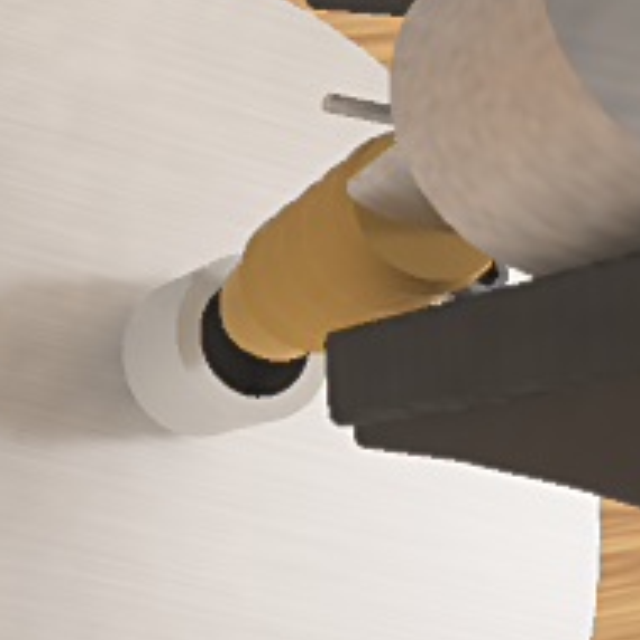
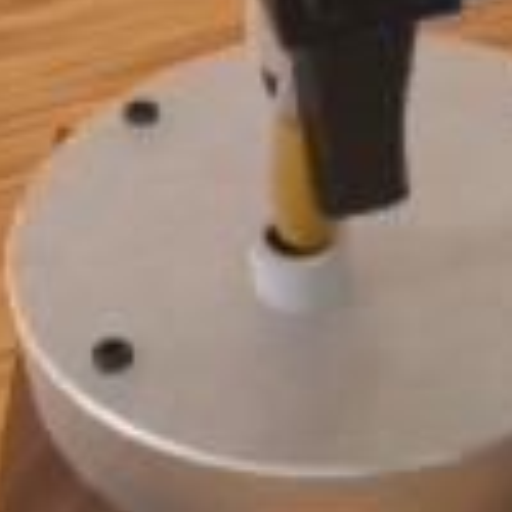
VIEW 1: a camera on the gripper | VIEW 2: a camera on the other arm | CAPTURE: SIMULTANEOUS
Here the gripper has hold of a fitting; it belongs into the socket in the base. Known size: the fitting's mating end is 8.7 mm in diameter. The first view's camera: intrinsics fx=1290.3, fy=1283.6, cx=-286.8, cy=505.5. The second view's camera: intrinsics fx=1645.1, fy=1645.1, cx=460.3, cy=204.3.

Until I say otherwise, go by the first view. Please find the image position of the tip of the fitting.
x=264, y=313

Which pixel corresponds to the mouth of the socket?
x=255, y=337

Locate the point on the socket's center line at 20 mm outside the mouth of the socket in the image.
x=440, y=272

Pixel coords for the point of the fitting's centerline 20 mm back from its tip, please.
x=416, y=212

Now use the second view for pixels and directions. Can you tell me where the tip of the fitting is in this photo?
x=304, y=229

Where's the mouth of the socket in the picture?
x=299, y=234

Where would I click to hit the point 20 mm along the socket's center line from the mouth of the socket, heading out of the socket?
x=289, y=121

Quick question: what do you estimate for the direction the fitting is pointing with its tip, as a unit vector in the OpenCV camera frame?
[-0.15, 0.71, 0.68]

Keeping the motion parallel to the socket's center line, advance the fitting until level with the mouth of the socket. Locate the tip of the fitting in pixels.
x=305, y=240

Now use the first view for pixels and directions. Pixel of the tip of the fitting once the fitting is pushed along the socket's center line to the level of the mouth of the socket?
x=248, y=319

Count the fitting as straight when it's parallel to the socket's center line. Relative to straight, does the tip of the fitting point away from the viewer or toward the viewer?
away

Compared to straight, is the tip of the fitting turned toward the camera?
No

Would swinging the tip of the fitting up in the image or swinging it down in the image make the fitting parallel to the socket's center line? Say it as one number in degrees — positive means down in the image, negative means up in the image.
-8

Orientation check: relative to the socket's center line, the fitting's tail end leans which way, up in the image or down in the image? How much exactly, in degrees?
Up, 8 degrees

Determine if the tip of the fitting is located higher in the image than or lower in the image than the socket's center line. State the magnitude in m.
Higher, 0.002 m

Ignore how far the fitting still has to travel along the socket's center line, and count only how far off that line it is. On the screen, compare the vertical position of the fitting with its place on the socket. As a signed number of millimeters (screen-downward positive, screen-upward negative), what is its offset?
-2 mm

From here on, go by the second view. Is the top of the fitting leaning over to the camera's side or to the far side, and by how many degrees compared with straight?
To the camera's side, 4 degrees.

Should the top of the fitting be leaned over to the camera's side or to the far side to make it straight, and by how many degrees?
To the far side, 4 degrees.
